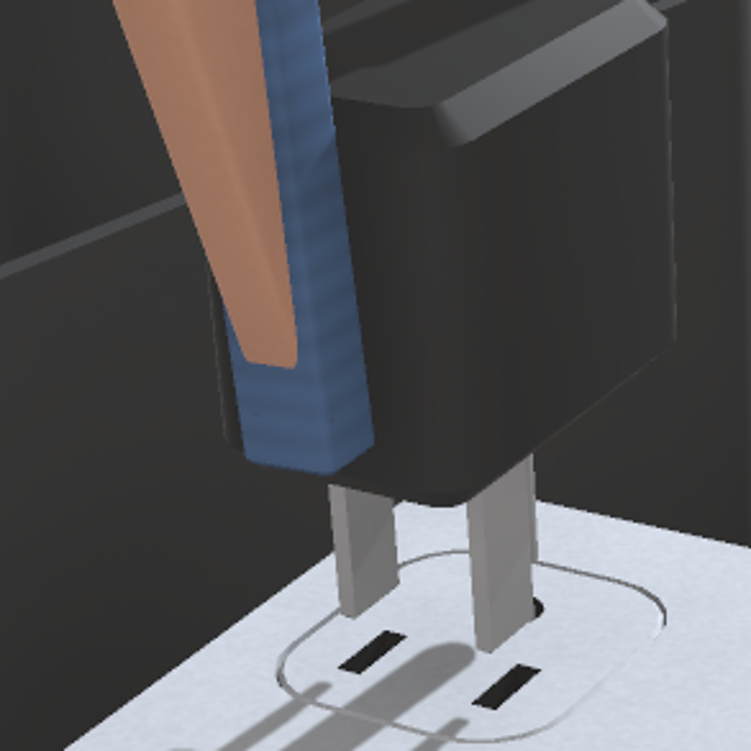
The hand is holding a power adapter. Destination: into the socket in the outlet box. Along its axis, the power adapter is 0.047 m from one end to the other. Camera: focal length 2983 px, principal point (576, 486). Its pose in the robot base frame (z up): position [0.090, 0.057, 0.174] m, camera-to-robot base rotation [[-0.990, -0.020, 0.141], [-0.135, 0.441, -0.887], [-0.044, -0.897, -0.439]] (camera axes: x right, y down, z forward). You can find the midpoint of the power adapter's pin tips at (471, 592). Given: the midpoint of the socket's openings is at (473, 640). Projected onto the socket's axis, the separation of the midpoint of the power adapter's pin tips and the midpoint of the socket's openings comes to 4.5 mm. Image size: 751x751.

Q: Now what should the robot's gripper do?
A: It's lined up and straight, so slide it straight in.
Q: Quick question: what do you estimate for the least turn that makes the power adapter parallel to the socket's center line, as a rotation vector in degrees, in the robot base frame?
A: [0, 0, 0]
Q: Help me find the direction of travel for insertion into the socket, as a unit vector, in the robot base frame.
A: [0.00, 0.00, -1.00]
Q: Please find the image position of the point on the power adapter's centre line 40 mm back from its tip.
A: (439, 118)
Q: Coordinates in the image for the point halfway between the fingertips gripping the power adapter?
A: (464, 350)
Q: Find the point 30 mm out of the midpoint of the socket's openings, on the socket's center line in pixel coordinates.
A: (449, 298)
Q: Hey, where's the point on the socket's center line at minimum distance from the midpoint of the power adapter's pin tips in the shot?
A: (469, 591)
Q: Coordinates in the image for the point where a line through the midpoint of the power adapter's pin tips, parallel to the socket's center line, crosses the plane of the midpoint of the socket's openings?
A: (475, 641)
